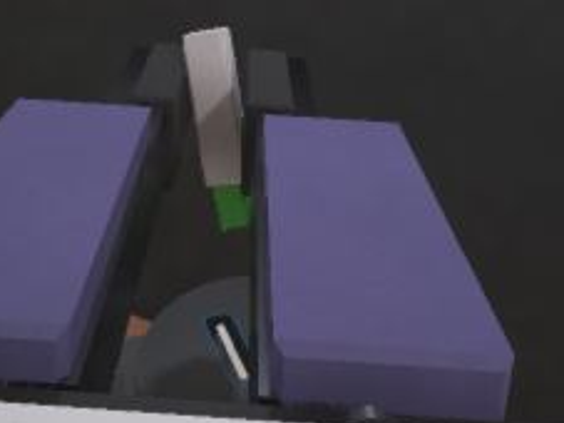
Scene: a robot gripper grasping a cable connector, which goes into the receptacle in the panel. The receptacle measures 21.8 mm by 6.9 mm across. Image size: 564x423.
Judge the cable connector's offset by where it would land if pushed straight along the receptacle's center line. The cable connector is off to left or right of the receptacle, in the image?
Left

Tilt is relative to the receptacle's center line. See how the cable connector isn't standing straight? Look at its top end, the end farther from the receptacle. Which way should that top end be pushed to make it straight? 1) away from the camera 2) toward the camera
2

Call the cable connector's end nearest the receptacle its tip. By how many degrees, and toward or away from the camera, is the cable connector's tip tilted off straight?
17 degrees, toward the camera.

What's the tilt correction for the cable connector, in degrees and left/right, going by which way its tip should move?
14° left
